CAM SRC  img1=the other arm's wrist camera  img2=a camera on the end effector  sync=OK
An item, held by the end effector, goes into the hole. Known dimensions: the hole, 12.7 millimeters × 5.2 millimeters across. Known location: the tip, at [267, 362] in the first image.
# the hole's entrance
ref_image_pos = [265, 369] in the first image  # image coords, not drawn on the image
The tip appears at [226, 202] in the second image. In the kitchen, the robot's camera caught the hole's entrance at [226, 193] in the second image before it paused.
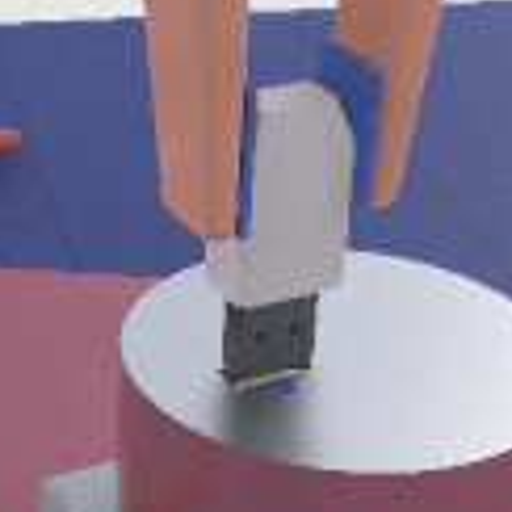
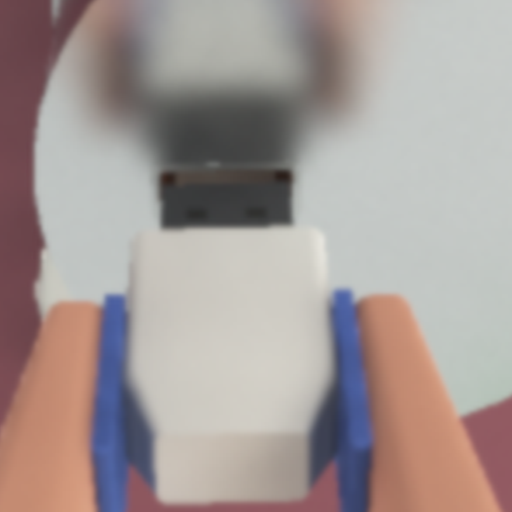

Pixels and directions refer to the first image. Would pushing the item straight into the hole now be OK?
Yes. It's lined up and straight, so guide it straight in.
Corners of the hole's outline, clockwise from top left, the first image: [215, 370], [295, 351], [315, 368], [235, 388]
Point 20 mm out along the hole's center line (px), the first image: [275, 237]
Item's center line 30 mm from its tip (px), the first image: [282, 159]
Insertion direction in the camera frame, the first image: [-0.01, 0.90, 0.44]
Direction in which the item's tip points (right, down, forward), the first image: [-0.01, 0.90, 0.44]
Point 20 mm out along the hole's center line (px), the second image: [229, 313]
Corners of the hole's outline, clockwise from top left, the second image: [157, 171], [293, 168], [293, 215], [160, 218]
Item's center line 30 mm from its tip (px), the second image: [230, 397]
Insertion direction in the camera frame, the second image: [-0.02, -0.57, 0.82]
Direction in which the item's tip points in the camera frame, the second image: [-0.02, -0.57, 0.82]
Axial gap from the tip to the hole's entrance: 1 mm
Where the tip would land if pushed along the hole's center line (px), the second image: [226, 195]
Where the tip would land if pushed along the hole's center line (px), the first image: [266, 370]
